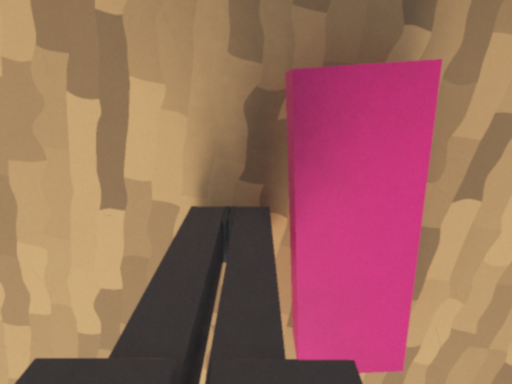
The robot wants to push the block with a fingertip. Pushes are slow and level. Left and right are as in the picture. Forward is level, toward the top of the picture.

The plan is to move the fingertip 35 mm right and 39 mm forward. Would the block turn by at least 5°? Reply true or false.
true

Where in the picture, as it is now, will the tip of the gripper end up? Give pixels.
(327, 125)

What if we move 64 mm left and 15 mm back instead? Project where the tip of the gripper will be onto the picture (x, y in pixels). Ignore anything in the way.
(76, 258)

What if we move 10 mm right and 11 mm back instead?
(257, 250)

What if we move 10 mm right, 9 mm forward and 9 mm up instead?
(256, 213)

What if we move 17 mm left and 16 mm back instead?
(191, 260)
